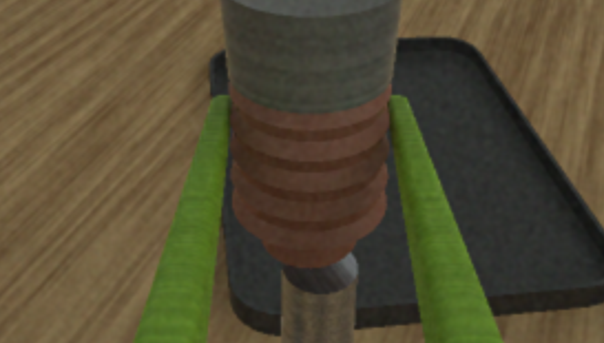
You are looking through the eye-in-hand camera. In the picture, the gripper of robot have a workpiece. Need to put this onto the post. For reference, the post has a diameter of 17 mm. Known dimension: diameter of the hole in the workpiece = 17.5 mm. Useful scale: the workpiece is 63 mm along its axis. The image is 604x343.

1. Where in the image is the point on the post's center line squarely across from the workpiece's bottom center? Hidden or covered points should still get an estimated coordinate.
(320, 241)
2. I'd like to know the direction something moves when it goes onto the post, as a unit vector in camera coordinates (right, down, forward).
[-0.02, 0.93, 0.36]
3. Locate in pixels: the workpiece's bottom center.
(308, 235)
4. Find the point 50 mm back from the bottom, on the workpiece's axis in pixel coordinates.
(310, 35)
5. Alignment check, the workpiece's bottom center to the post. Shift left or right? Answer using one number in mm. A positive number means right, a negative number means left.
2.7
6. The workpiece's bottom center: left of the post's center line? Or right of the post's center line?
Left
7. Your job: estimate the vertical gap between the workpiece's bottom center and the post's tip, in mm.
7.1 mm
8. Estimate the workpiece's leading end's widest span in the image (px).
95 px
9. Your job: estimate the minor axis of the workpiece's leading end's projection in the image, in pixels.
63 px
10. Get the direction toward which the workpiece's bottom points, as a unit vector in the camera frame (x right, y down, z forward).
[0.00, 0.94, 0.35]
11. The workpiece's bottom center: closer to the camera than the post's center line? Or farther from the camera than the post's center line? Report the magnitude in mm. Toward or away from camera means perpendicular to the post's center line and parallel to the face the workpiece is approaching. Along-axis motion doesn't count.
Farther, 1.6 mm
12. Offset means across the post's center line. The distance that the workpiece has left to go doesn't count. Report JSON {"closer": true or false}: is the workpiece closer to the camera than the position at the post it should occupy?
{"closer": false}
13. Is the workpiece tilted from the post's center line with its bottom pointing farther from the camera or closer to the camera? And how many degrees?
Closer, 0.7 deg
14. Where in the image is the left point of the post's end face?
(282, 264)
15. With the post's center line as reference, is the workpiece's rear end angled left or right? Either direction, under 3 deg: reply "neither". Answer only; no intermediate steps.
neither
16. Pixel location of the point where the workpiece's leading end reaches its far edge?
(310, 205)
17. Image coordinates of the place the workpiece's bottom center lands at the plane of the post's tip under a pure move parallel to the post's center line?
(308, 260)
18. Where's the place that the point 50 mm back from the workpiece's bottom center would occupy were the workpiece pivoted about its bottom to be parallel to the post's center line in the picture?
(314, 36)
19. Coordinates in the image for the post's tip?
(319, 266)
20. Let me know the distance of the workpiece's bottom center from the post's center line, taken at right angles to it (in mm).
3.1 mm
